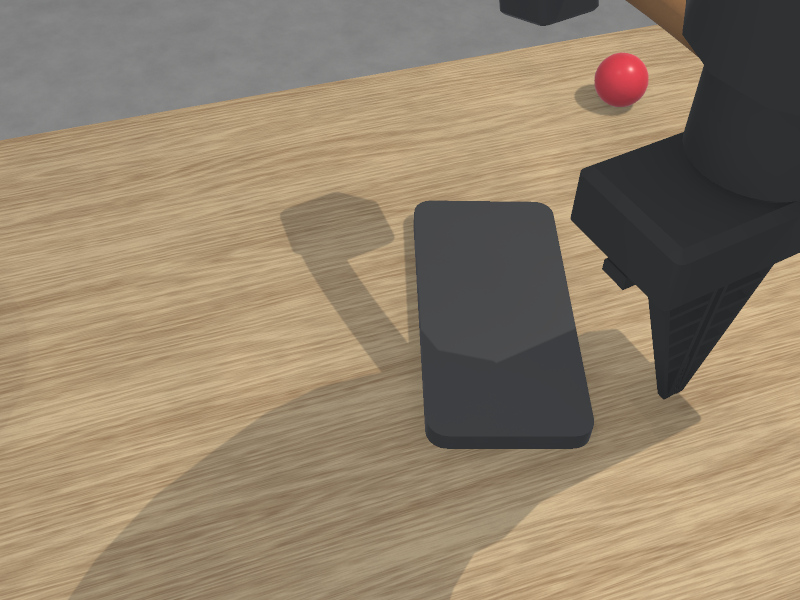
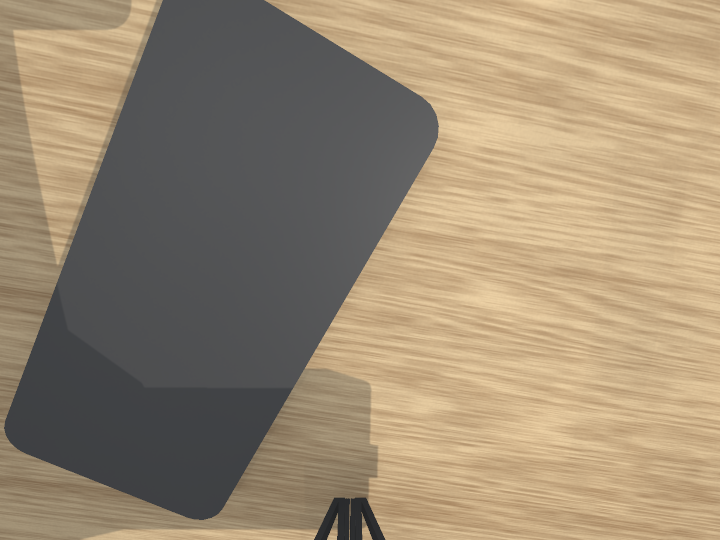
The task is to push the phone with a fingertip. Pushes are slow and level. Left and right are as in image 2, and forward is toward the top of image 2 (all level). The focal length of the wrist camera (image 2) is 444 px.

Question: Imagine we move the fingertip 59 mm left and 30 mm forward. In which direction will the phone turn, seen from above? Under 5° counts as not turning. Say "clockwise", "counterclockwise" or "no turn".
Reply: clockwise
